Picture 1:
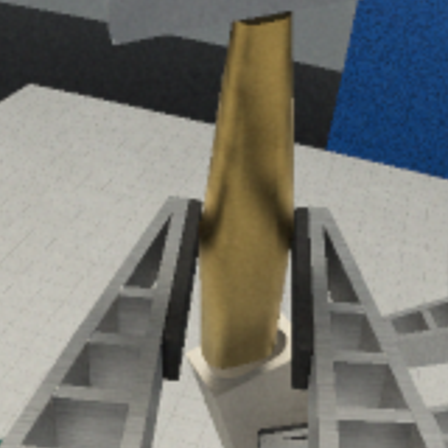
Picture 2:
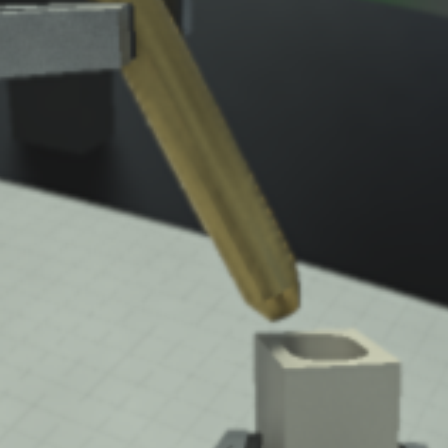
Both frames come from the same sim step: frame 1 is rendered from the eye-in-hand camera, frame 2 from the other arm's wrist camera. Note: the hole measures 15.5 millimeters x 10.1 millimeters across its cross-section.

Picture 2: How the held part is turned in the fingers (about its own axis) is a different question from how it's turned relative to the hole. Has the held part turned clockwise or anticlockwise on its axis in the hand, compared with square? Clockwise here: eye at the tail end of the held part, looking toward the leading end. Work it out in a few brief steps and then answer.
Across its leading end, its midline runs from [267, 315] to [299, 300]
Square in the fingers, that would run from [268, 313] to [299, 302]
So it's rolled about 21° anticlockwise
So: anticlockwise
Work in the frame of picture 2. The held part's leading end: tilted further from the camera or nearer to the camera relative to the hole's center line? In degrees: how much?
11 deg further
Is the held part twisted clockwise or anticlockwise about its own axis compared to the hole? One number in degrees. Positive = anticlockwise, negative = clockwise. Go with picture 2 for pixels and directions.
-10
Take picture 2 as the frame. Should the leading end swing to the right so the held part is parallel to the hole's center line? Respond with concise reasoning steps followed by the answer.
Leading end at [283, 308]
30 mm back along its center line: [175, 97]
If it were straight, that would be at [284, 71]
The difference has a component of 106.0 px to the left
At about 8.26 px/mm, that's 106.0 / 8.26 = 12.8 mm
Its tail end leans asin(12.8 / 30) = 25° that way, so its leading end points to the right
So: no
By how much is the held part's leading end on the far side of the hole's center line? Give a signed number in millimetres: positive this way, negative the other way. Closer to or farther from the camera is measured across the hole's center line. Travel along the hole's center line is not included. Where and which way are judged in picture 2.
+1.7
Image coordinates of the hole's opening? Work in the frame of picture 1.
[247, 351]
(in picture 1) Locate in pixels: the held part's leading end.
[237, 353]
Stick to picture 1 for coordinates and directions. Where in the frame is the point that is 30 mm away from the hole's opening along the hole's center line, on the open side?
[205, 220]
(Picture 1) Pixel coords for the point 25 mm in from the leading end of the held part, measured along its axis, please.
[242, 287]
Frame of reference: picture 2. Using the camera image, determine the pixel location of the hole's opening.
[323, 346]
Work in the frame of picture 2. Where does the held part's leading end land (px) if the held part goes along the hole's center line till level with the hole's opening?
[283, 343]
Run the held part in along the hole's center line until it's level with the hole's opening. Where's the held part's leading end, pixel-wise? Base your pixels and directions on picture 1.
[243, 371]
